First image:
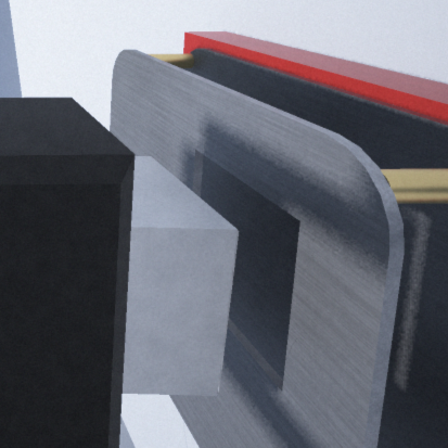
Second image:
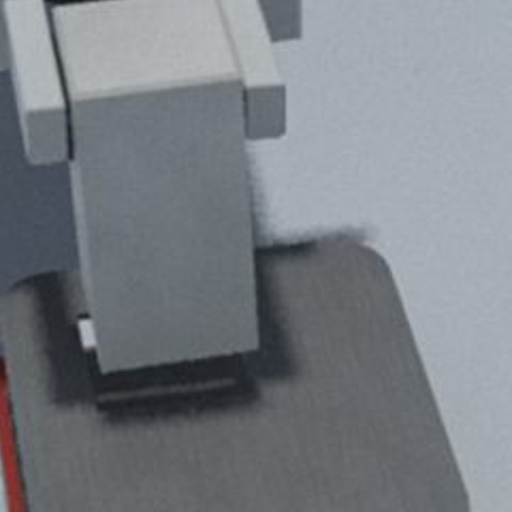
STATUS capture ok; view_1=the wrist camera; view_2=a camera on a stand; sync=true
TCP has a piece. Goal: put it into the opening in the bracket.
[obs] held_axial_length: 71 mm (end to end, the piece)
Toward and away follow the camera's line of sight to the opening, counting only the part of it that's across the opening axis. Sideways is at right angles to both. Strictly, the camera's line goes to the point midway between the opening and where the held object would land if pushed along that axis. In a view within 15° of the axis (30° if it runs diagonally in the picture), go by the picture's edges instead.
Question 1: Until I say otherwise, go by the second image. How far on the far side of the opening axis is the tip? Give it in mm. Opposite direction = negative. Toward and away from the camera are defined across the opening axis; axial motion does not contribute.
+0.2

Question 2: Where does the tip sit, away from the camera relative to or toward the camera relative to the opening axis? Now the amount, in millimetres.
away, 0.2 mm

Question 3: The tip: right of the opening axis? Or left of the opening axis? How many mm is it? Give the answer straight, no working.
right, 1.3 mm

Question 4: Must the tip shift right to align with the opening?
no

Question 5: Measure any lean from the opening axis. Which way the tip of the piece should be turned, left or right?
It should be turned to the left.

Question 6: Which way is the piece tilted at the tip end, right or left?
Right

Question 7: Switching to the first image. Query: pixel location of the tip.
x=184, y=260

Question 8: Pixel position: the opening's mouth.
x=233, y=254

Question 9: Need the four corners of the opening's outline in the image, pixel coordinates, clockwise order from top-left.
x=195, y=149, x=300, y=221, x=282, y=391, x=186, y=277

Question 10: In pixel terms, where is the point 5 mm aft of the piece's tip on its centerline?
x=161, y=260

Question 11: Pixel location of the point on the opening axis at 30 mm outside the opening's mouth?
x=92, y=255

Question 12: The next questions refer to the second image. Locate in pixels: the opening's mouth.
x=164, y=352

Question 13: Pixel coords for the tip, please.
x=168, y=315

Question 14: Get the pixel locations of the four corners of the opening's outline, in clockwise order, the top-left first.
x=77, y=314, x=228, y=296, x=254, y=393, x=96, y=412

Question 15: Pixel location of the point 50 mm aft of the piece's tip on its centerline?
x=152, y=124

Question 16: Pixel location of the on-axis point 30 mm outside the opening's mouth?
x=159, y=243

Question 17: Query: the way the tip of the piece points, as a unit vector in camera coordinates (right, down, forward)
[0.01, 0.77, 0.64]

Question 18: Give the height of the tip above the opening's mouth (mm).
10.3 mm

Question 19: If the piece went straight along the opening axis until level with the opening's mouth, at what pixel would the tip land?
x=170, y=351

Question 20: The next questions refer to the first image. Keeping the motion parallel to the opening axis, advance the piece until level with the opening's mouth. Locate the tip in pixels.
x=232, y=260
